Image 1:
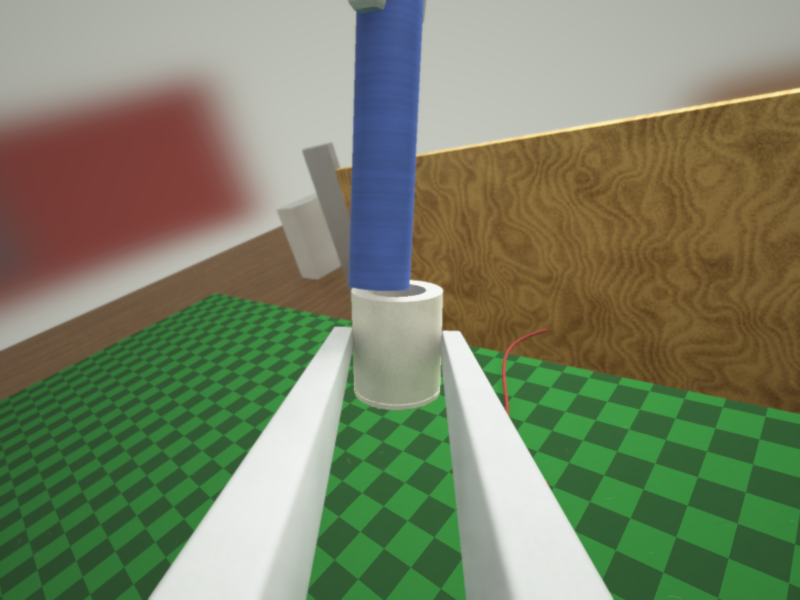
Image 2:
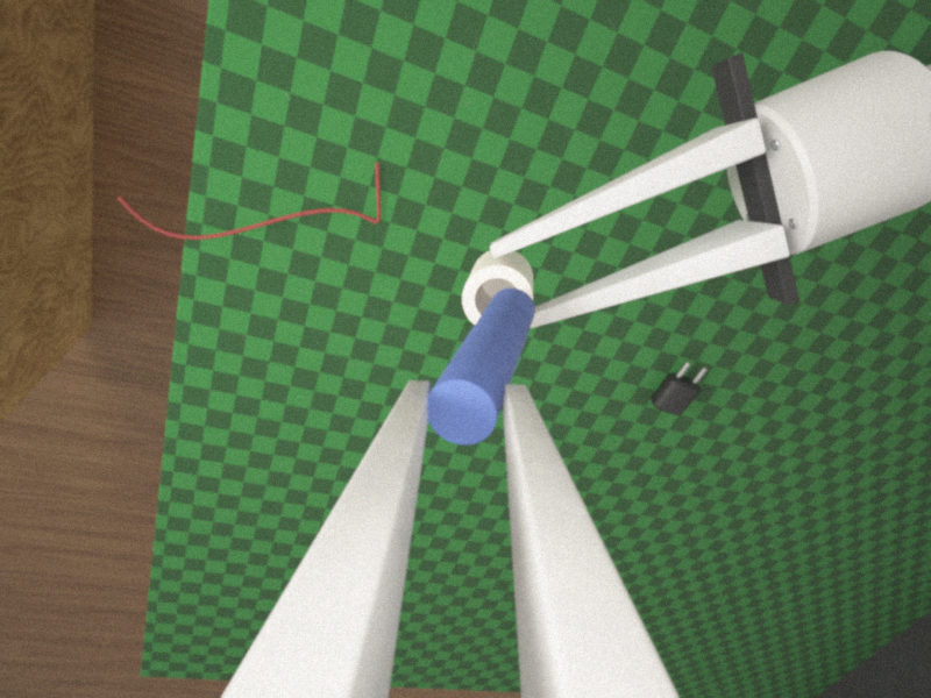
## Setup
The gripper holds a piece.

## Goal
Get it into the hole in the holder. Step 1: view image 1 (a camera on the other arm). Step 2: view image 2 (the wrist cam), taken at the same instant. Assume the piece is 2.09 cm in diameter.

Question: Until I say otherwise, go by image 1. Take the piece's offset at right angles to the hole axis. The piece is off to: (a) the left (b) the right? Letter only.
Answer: a

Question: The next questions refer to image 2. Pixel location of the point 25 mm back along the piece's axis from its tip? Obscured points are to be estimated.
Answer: [502, 328]

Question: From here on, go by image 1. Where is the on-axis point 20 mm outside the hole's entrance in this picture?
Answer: [397, 233]

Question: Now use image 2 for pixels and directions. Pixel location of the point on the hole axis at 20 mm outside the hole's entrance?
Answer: [494, 314]

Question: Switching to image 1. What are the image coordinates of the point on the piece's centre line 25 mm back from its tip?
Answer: [382, 212]

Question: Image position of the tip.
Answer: [379, 286]

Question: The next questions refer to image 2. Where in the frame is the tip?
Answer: [512, 309]

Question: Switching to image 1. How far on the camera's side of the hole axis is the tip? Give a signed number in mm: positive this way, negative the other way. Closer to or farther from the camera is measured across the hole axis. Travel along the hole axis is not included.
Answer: 5

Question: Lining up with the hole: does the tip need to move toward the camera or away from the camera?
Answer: away

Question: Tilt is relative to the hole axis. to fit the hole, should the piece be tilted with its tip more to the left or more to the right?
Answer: right

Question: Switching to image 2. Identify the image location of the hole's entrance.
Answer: [497, 300]

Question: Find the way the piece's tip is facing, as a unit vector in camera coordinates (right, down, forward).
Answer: [0.23, -0.37, 0.90]

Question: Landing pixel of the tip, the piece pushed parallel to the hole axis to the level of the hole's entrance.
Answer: [512, 308]

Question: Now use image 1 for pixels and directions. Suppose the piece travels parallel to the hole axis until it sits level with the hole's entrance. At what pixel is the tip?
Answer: [379, 293]

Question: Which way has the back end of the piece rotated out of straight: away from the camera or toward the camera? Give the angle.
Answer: Away from the camera, 6°

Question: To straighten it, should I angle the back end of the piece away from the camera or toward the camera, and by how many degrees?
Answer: Toward the camera, 6 degrees

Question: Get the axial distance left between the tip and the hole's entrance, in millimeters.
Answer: 2

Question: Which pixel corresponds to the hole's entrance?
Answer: [397, 289]
